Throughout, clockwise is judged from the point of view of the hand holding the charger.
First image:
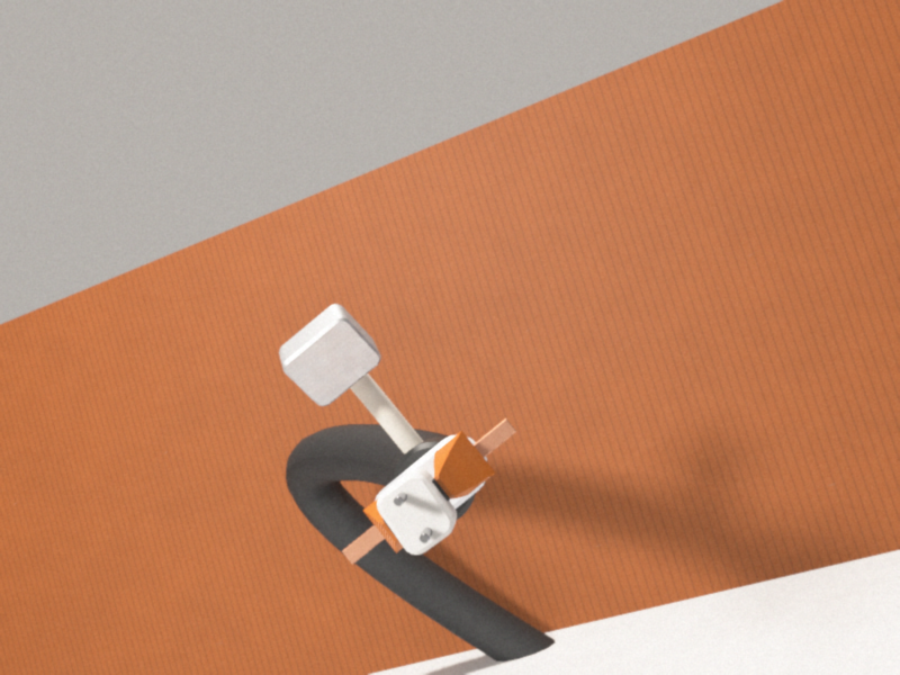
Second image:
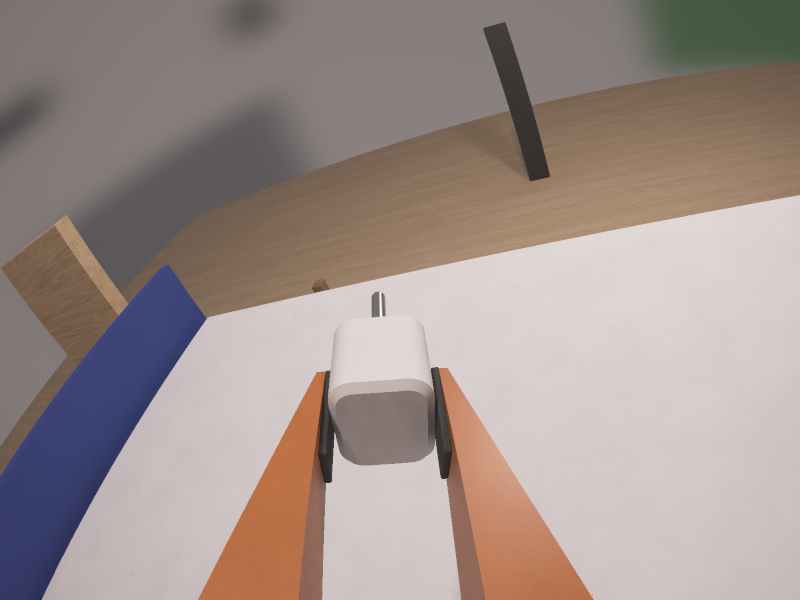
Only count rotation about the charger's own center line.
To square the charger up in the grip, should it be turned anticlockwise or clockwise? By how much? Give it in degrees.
Clockwise, 3°
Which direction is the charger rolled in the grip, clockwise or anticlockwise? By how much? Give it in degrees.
Anticlockwise, 3°
